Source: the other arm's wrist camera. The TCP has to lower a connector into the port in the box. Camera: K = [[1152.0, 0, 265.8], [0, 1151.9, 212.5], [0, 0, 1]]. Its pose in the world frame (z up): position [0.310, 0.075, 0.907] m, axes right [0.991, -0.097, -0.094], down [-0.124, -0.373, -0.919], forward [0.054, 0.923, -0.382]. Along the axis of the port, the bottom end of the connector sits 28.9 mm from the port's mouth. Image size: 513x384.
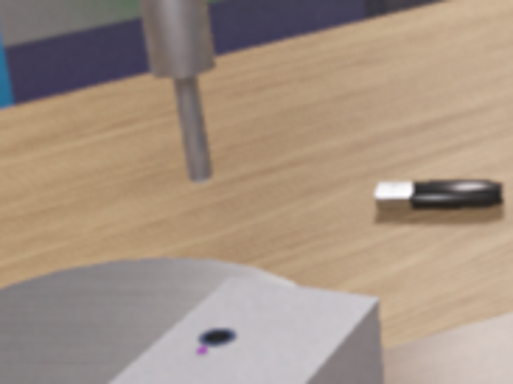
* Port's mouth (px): (217, 337)
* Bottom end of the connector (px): (201, 179)
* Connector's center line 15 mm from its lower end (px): (186, 88)
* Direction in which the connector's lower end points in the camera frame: [0.13, 0.92, 0.36]
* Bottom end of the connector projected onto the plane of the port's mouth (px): (221, 339)
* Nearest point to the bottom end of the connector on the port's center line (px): (197, 178)

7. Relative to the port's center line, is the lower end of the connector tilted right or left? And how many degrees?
2° right

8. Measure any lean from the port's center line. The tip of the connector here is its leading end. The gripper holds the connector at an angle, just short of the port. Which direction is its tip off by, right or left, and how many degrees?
Right, 2 degrees

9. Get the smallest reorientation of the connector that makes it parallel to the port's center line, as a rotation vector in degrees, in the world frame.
[1, 2, 0]

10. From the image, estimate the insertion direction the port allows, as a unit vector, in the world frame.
[0.00, 0.00, -1.00]

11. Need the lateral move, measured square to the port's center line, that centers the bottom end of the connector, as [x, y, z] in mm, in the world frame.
[-0.6, 1.0, 0.0]

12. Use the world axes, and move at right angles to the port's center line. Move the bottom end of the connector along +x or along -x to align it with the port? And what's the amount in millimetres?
0.6 mm -x
